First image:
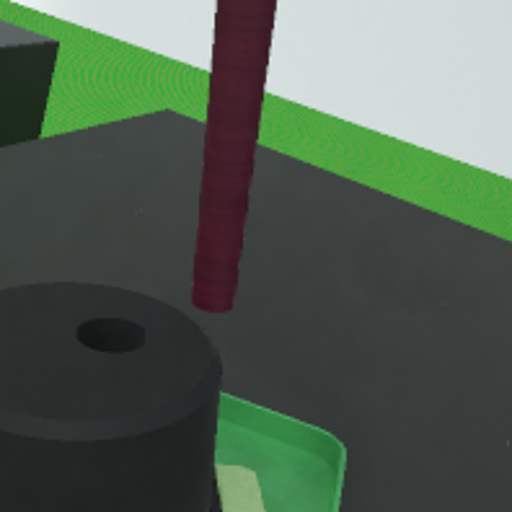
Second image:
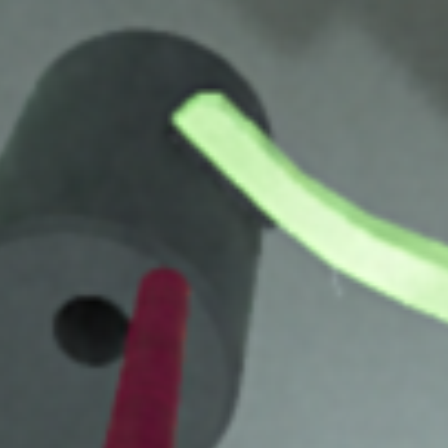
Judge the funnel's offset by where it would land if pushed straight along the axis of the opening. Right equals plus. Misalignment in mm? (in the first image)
13.2 mm
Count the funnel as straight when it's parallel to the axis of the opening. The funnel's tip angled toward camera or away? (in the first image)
away
